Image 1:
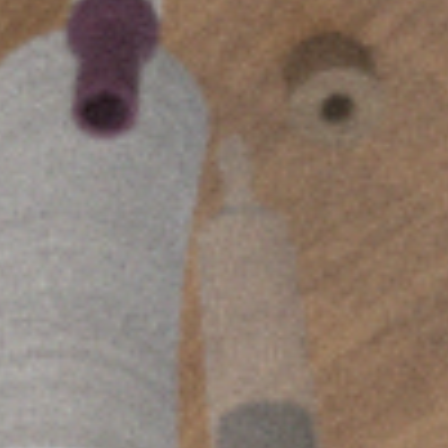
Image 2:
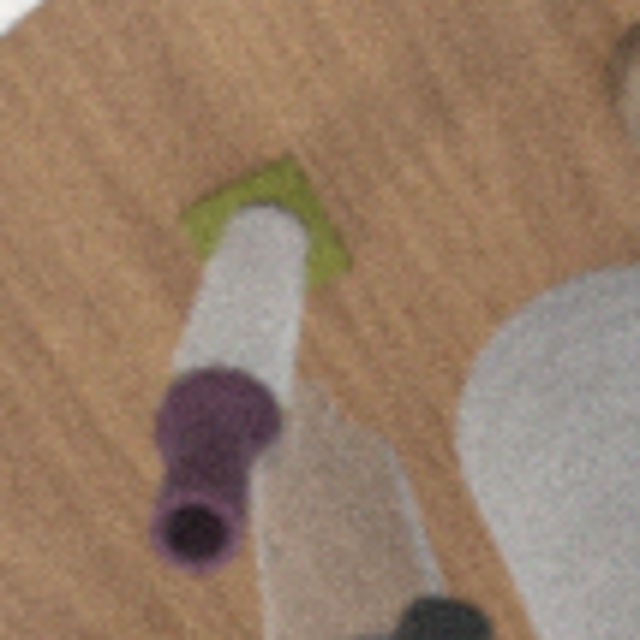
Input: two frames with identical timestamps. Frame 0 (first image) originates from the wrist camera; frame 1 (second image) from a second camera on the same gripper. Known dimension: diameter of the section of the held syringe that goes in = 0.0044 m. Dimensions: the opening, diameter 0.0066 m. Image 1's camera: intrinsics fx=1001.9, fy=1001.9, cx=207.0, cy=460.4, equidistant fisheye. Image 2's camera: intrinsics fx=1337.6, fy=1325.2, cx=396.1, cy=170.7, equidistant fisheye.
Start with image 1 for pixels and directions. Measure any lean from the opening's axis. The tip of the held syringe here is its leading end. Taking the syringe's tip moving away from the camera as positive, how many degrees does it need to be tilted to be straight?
7°

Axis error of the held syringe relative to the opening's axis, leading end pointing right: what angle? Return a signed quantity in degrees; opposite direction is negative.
-2

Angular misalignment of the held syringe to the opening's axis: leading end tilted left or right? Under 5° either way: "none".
none

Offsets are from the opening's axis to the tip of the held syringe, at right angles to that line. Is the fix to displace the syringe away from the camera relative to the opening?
No

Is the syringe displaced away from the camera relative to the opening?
Yes
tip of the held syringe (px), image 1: [233, 143]
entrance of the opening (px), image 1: [104, 111]
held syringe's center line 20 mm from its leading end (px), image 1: [245, 247]
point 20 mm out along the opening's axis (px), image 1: [96, 199]
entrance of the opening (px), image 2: [195, 533]
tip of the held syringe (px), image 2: [307, 395]
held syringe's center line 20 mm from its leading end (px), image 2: [329, 496]
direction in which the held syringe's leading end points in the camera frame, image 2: [-0.15, -0.24, 0.96]
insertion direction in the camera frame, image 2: [-0.03, -0.23, 0.97]
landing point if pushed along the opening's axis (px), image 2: [307, 392]
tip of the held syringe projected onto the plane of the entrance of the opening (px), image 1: [233, 141]
